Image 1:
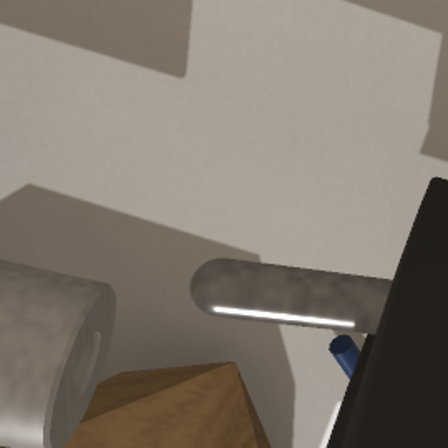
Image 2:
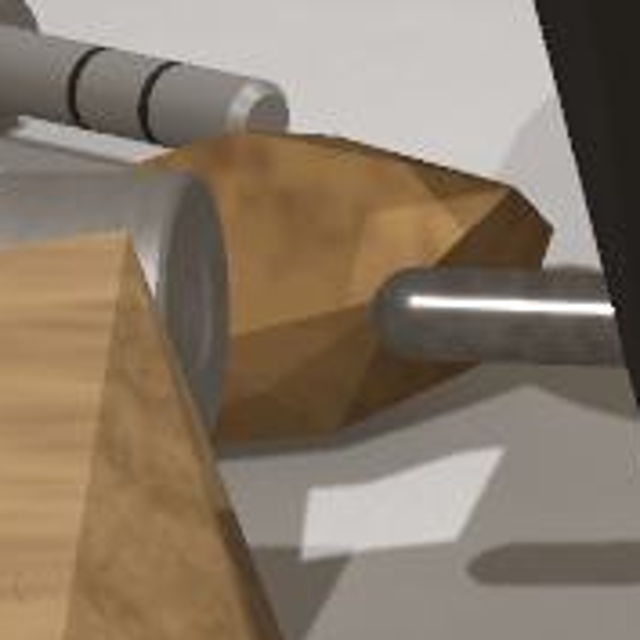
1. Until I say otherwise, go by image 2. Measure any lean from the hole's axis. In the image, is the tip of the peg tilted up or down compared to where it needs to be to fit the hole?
up
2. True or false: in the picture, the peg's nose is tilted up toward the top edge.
True
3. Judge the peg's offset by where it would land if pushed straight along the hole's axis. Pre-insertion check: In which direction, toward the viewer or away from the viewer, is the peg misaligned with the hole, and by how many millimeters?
Away from the viewer, 11.7 mm
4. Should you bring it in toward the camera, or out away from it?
In toward the camera
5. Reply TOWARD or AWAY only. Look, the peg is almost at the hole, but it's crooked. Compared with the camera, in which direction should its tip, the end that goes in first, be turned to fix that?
AWAY
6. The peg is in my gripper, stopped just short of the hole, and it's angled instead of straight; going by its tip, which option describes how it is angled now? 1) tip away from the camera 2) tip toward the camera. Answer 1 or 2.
2
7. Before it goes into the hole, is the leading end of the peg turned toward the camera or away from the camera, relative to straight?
toward
